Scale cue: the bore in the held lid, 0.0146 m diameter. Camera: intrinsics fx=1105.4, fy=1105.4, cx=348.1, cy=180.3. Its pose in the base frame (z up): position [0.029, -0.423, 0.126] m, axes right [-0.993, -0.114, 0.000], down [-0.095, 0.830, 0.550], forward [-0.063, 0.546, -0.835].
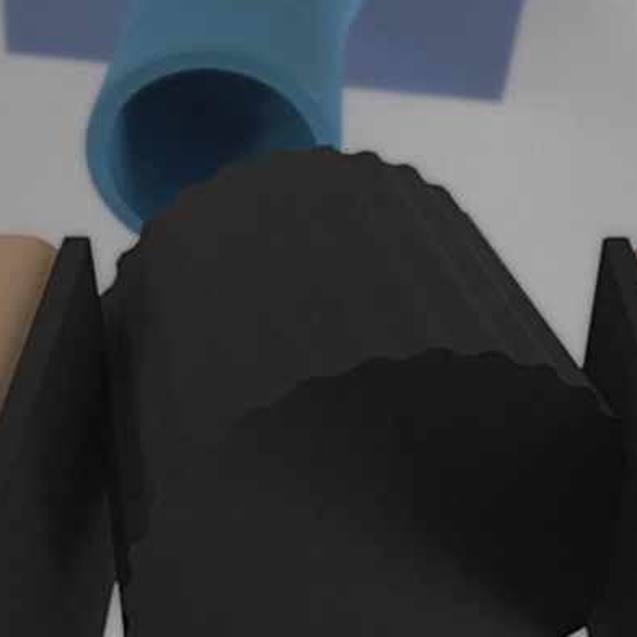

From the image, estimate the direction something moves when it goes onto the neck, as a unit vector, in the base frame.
[0.00, 0.00, -1.00]
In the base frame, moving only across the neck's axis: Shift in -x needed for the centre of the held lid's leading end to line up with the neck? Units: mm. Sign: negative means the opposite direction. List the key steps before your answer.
Move right ≈ -5.2 mm, along [-1.00, 0.03, 0.00]
Move away from the camera ≈ -2.4 mm, along [0.03, 1.00, 0.00]
x: -5.2 × -1.0 + -2.4 × 0.03 = 5.1 mm
Answer: -5.1
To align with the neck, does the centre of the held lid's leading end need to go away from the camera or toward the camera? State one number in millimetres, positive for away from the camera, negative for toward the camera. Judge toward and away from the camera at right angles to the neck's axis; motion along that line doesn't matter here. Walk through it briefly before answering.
Leading end at [300, 329], neck at [213, 162]
Gap along the axis ≈ 9.6 mm
Pushed straight on, it lands at [307, 211]
Its miss has a component of 37.2 px away from the camera
Scale that way ≈ 15.68 px/mm
Offset = 37.2 / 15.68 = 2.4 mm
Answer: -2.4
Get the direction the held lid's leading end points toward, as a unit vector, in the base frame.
[0.24, 0.12, -0.96]
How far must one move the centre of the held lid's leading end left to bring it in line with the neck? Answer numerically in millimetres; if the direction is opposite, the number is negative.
5.2
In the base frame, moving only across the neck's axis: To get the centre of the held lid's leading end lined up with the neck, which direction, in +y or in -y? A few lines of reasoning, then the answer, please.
Move right ≈ -5.2 mm, along [-1.00, 0.03, 0.00]
Move away from the camera ≈ -2.4 mm, along [0.03, 1.00, 0.00]
y: -5.2 × 0.03 + -2.4 × 1.0 = -2.6 mm
Answer: -y
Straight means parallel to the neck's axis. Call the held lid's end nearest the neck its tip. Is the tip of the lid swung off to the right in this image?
No.
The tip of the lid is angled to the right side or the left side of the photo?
It is angled to the left side.
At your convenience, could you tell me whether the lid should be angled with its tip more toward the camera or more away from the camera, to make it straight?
Toward
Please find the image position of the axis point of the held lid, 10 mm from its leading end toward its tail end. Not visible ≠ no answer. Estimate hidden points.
[357, 475]
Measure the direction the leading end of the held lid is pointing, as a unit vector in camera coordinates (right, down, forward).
[-0.26, -0.45, 0.85]
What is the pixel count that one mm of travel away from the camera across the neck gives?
16.1
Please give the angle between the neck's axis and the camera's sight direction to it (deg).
33°
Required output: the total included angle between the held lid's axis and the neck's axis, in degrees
16°
